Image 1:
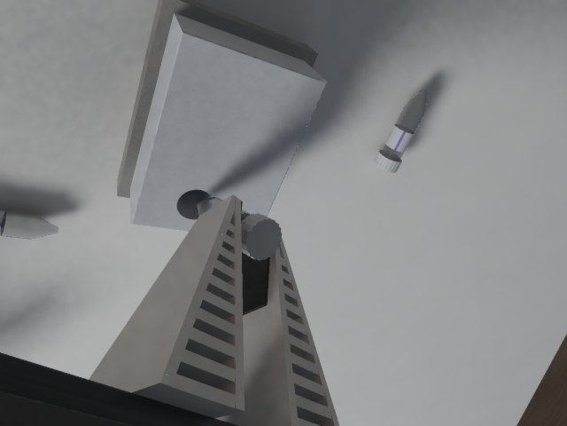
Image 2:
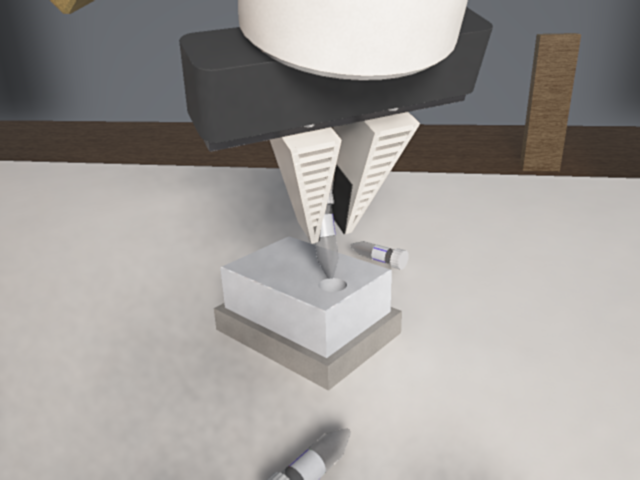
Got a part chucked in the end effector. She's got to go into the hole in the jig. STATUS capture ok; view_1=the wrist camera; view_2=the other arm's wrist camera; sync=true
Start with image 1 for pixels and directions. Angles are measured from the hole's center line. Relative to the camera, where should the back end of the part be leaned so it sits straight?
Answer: Away from the camera
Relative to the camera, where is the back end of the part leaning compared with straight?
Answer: Toward the camera
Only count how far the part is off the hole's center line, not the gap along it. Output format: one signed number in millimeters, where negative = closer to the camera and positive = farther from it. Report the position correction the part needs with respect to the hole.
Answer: 1.2
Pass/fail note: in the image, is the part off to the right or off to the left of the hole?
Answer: Off to the right
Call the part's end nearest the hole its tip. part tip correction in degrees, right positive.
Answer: 22
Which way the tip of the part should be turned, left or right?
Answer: It should be turned to the right.
